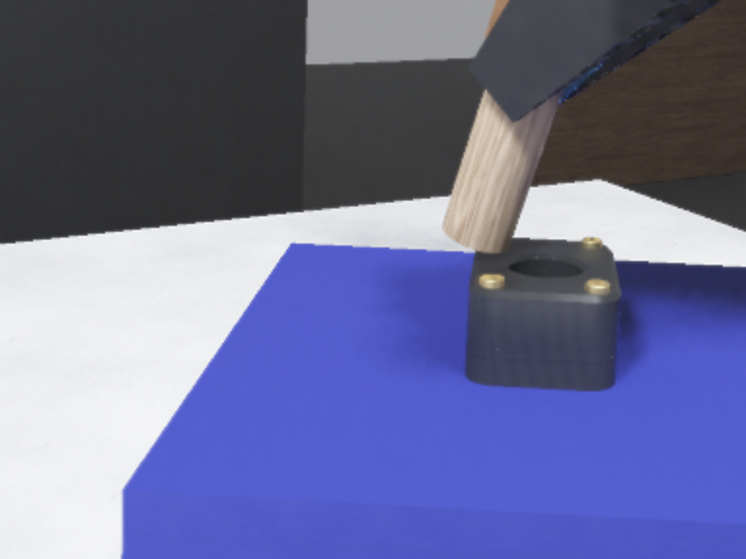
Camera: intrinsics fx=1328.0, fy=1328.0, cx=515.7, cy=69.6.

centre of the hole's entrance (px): (546, 265)
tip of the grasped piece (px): (476, 234)
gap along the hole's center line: 5 mm
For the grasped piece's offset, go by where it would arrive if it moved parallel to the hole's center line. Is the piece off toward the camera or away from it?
away
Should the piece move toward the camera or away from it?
toward
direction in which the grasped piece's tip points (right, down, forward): [-0.30, 0.91, 0.29]
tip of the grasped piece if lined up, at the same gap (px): (547, 246)
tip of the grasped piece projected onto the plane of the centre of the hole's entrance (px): (475, 252)
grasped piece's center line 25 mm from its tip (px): (506, 143)
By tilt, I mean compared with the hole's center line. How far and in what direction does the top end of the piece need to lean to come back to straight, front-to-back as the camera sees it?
9° away from the camera
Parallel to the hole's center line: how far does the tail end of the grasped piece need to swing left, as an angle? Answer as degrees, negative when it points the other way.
+15
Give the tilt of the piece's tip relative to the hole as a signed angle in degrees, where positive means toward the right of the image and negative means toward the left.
-15°
